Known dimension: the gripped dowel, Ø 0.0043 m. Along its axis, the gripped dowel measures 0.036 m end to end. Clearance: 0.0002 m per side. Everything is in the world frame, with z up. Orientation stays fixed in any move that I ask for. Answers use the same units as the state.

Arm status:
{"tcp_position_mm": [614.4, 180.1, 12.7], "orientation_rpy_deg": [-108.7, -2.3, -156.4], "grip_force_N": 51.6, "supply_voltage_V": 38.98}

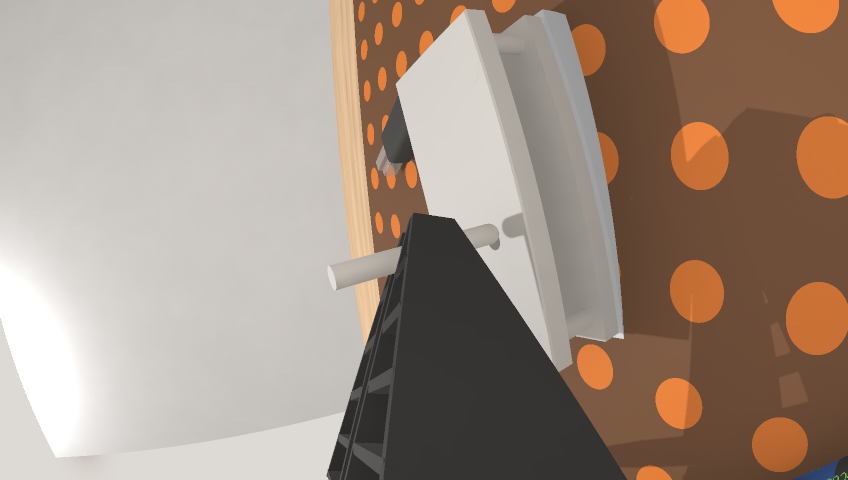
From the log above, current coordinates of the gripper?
[614.4, 180.1, 12.7]

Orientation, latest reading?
[-108.7, -2.3, -156.4]
